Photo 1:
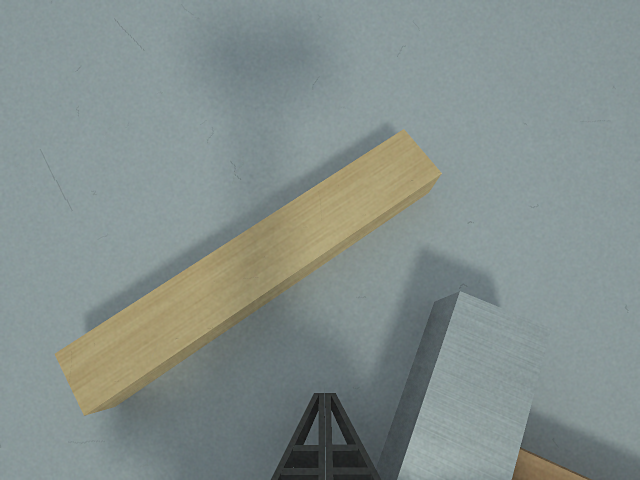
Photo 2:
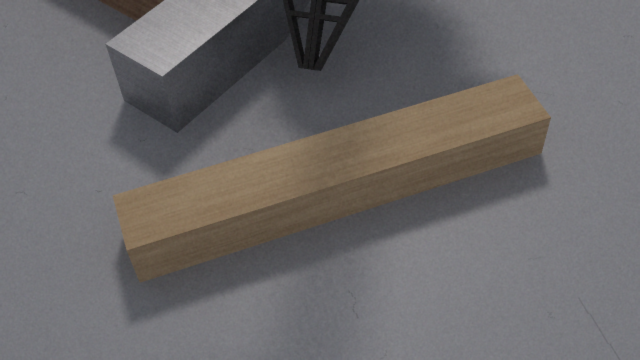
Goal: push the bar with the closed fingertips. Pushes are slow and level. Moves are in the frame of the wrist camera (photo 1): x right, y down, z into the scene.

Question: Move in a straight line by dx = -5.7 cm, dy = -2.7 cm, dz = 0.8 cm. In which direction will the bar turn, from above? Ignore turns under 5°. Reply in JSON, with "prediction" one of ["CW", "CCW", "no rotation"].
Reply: {"prediction": "CW"}

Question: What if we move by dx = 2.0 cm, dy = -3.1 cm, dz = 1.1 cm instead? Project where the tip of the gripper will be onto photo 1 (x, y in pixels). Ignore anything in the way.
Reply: (380, 301)

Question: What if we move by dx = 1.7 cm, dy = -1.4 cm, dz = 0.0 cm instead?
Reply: (375, 358)

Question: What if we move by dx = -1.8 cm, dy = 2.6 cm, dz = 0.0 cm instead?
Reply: (269, 475)

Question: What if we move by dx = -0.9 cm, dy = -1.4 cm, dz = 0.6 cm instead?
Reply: (299, 351)
